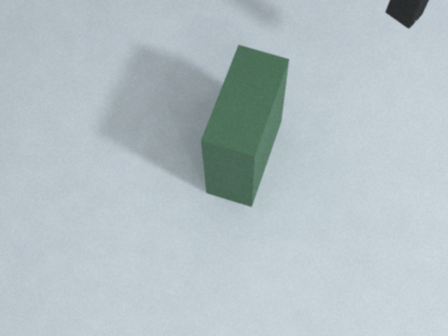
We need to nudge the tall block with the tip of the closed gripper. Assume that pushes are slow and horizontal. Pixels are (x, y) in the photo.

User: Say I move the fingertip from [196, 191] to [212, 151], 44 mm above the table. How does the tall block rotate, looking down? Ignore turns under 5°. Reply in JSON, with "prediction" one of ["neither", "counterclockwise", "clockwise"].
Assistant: {"prediction": "clockwise"}
